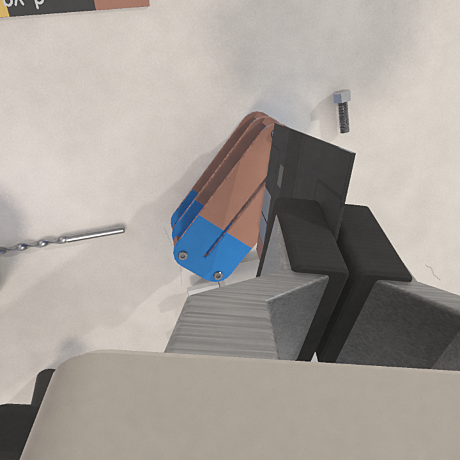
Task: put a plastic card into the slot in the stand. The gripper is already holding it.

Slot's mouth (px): (240, 212)
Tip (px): (265, 189)
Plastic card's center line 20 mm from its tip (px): (273, 201)
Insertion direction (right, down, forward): [-0.17, -0.41, 0.89]
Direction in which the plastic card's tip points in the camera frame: [-0.04, -0.32, 0.95]
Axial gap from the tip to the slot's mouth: 9.2 mm
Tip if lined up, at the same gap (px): (244, 220)
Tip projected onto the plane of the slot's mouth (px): (260, 182)
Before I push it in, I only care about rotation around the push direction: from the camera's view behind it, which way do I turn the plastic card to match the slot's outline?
Clockwise
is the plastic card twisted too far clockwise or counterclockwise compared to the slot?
counterclockwise
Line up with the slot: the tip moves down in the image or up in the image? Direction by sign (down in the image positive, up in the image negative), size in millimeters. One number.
13.7
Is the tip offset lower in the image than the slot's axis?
No
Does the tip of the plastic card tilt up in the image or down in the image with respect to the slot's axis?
Down
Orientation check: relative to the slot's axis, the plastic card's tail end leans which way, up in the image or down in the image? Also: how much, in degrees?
Up, 6°
